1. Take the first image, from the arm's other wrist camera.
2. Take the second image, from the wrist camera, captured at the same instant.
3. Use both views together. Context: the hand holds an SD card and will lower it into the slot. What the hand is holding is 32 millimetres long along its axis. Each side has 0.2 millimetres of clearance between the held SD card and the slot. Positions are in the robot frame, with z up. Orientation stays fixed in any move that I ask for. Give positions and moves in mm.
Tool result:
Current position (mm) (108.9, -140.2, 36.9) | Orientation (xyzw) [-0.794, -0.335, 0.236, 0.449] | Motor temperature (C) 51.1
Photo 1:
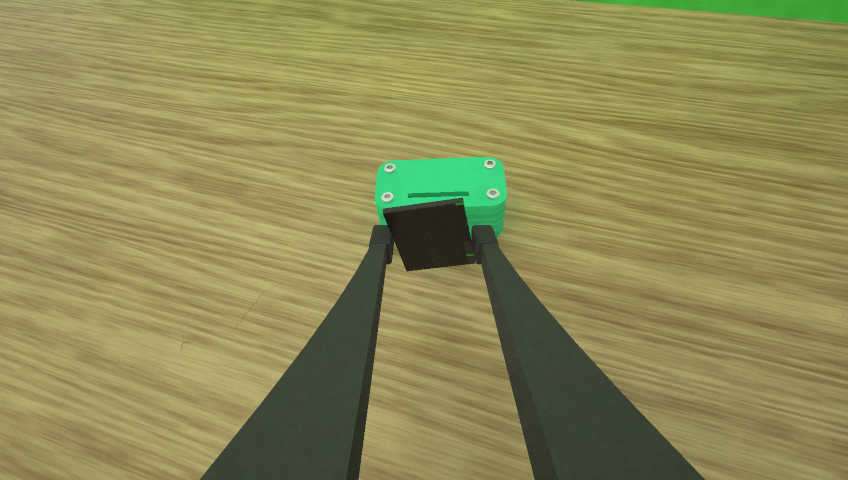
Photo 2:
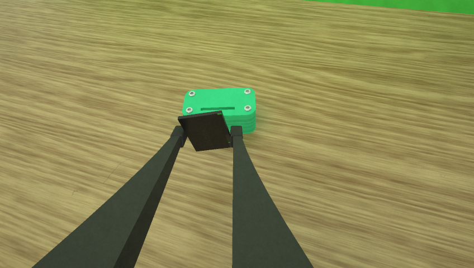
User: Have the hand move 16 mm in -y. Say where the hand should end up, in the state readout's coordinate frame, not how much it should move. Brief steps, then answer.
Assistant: Now at (108.9, -140.2, 36.9)
Move by (0.0, -16.0, 0.0)
x: 108.9 + 0.0 = 108.9
y: -140.2 - 16.0 = -156.2
z: 36.9 + 0.0 = 36.9
So: (108.9, -156.2, 36.9)
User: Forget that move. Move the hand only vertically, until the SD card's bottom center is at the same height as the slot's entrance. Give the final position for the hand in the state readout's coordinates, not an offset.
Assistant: (108.9, -140.2, 34.1)
